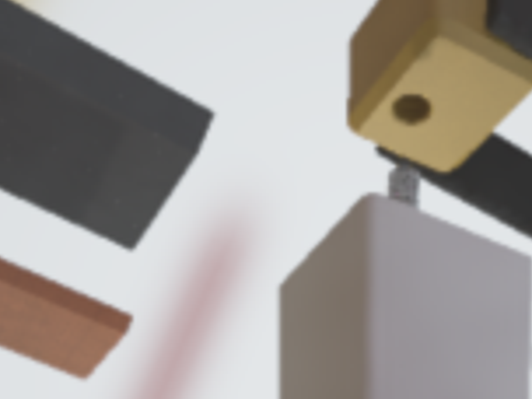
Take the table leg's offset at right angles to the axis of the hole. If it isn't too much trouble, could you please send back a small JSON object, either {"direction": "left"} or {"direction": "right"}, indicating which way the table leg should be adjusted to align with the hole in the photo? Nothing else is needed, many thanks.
{"direction": "right"}
